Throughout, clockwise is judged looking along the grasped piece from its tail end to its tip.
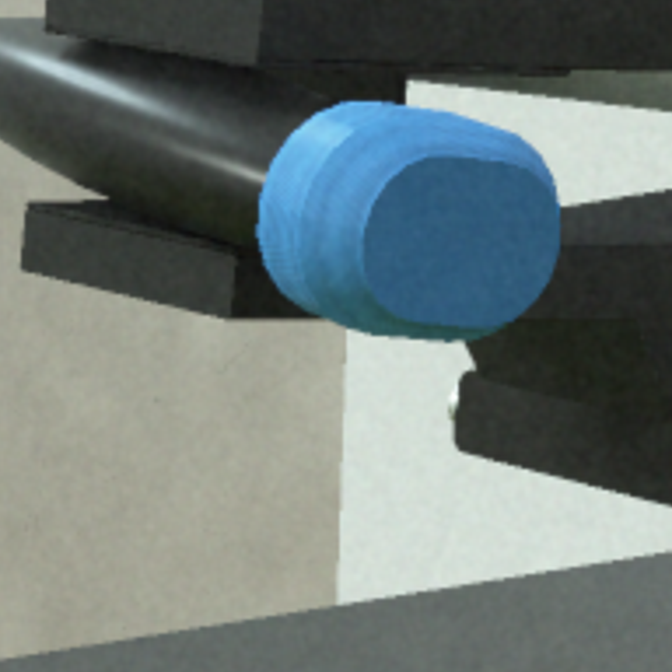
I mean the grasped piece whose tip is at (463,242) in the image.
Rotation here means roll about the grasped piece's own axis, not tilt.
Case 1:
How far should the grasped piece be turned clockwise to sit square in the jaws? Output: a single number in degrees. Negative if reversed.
+3.8
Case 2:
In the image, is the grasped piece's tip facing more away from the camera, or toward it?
toward
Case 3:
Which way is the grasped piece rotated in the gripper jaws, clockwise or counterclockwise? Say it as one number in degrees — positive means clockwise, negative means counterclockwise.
-3.8
